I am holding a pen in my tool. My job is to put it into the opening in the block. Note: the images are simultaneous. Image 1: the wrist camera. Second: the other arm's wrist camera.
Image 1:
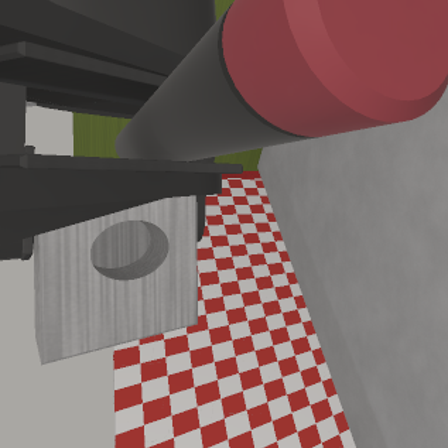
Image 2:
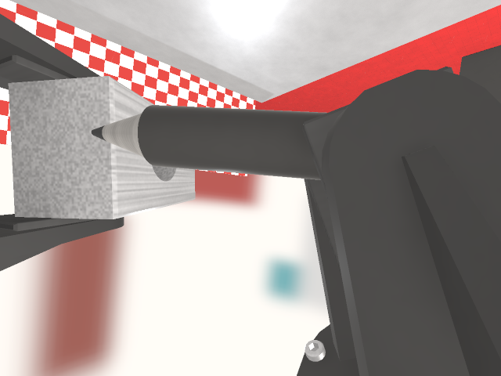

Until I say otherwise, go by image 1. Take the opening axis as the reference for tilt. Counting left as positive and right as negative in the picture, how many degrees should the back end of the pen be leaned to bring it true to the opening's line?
-5°
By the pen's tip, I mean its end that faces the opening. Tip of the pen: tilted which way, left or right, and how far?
5° to the right
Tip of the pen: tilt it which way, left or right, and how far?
5° to the left
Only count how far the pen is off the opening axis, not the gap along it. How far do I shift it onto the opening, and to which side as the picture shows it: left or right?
1.5 mm to the left
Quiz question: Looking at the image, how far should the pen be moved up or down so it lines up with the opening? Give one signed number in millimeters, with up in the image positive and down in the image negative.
-26.1 mm
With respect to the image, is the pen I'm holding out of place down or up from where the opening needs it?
up
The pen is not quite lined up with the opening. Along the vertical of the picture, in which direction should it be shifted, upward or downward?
Downward
